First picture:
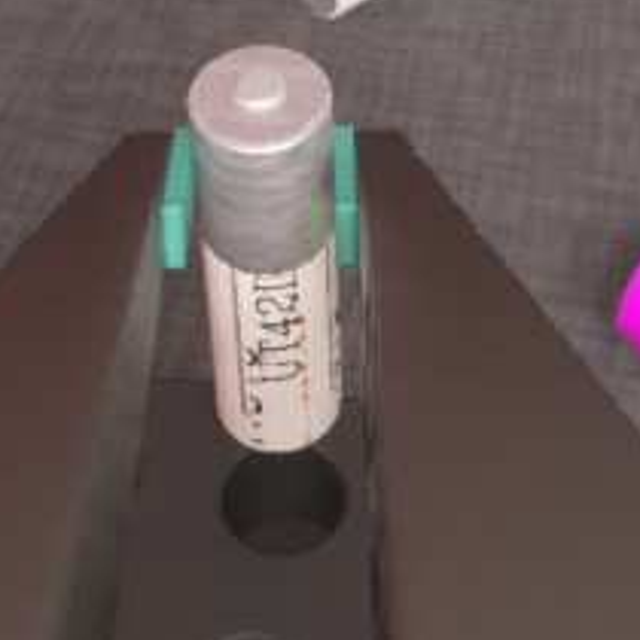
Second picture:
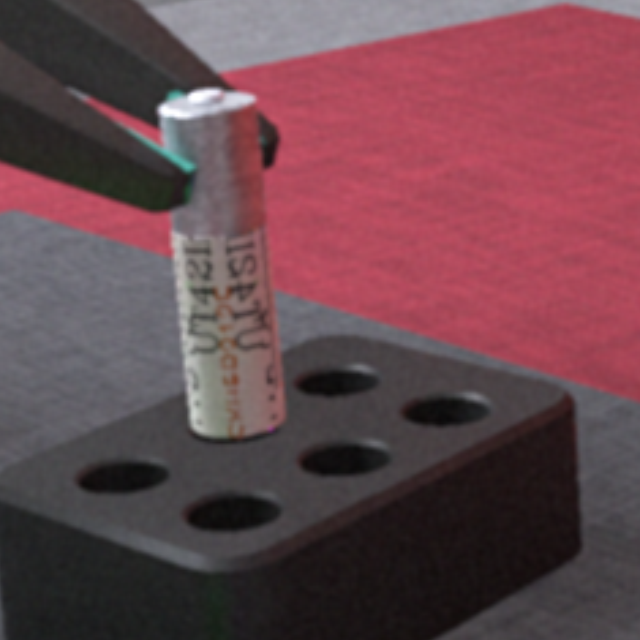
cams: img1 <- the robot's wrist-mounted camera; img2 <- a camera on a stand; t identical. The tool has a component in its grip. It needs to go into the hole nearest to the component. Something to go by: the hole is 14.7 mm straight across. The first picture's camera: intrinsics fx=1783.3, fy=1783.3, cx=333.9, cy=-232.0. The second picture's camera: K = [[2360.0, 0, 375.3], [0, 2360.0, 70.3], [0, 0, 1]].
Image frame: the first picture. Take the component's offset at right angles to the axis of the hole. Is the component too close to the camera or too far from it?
Too far
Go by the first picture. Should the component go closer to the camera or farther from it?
Closer
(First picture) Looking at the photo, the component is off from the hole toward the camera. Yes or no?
No
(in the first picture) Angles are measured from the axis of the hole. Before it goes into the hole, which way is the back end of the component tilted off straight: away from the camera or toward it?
The back end is tilted 2° toward the camera.
